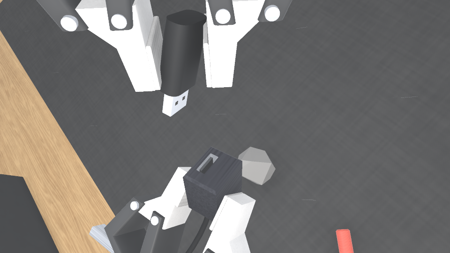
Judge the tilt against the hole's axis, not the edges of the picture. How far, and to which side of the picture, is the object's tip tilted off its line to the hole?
14.5° to the left
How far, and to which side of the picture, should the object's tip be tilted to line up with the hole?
14.5° to the right
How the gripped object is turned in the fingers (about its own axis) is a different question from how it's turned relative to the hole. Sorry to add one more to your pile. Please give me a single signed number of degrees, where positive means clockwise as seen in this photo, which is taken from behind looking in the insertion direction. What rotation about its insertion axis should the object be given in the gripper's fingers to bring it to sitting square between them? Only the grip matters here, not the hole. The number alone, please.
-31.0
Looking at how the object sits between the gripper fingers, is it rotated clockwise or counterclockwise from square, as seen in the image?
Clockwise
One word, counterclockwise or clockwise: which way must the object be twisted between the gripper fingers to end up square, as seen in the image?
counterclockwise
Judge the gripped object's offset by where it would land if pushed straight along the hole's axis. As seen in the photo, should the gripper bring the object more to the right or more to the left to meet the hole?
It should bring it more to the right.
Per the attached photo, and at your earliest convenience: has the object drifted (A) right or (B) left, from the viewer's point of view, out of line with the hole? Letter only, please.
B
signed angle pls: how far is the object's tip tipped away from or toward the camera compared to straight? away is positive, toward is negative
-2.9°
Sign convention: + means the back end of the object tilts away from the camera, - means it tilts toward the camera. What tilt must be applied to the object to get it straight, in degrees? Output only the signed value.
-2.9
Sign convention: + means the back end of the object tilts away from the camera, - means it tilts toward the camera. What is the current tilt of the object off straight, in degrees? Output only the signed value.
+2.9
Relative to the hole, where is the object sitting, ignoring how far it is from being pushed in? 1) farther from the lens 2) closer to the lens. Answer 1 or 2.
1
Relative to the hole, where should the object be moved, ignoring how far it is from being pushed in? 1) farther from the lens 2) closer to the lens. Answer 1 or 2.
2
